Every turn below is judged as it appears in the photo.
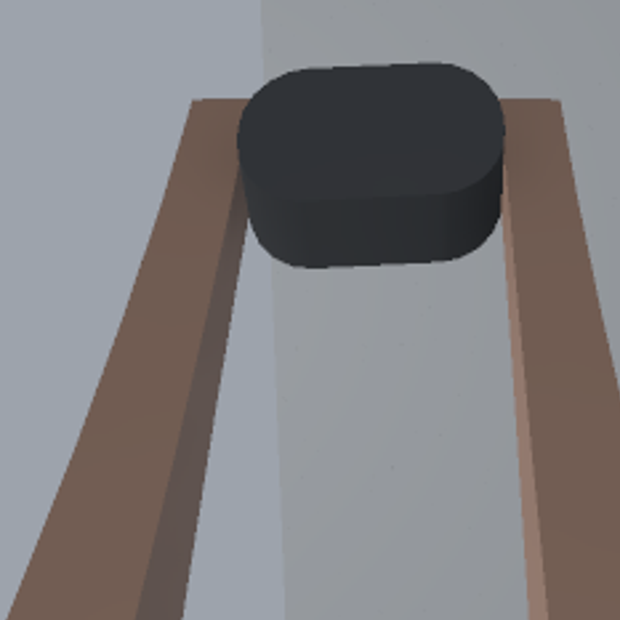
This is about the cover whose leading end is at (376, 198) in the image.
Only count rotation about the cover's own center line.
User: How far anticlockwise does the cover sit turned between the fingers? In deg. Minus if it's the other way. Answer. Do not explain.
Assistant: 3
